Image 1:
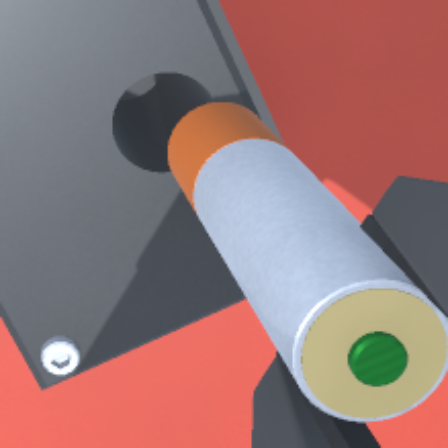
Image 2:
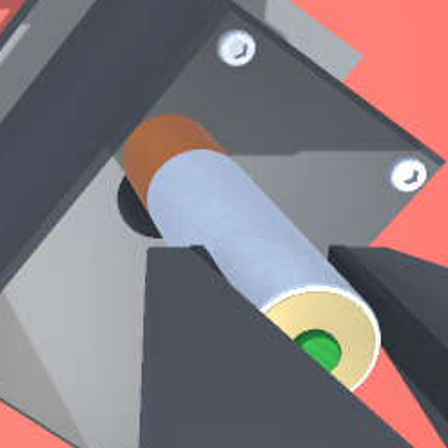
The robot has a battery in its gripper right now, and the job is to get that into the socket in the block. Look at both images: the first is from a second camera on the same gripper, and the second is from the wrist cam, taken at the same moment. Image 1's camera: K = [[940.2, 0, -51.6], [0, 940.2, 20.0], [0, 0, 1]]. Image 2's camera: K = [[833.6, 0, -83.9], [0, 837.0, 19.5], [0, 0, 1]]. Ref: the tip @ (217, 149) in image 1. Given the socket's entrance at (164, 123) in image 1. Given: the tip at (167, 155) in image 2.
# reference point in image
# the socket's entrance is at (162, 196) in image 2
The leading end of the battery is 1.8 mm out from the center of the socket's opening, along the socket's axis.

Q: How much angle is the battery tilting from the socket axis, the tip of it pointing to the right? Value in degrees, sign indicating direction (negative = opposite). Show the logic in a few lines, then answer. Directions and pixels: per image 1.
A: Tip at (217, 149)
50 mm back along its center line: (374, 354)
If it were straight, that would be at (374, 354)
The difference has a component of 0.0 px to the left
At about 11.27 px/mm, that's 0.0 / 11.27 = 0.0 mm
Its back end leans asin(0.0 / 50) = 0° that way
Answer: 0
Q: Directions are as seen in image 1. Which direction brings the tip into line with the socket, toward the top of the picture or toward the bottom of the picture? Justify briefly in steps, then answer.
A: Tip at (217, 149), socket at (164, 123)
Gap along the axis ≈ 1.8 mm
Pushed straight in, it lands at (214, 144)
Its miss has a component of 21.7 px toward the bottom of the picture
Scale that way ≈ 6.67 px/mm
Offset = 21.7 / 6.67 = 3.3 mm
Answer: up
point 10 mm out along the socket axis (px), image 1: (181, 148)
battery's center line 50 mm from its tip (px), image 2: (311, 349)
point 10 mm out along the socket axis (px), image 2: (181, 225)
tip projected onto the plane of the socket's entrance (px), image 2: (163, 151)
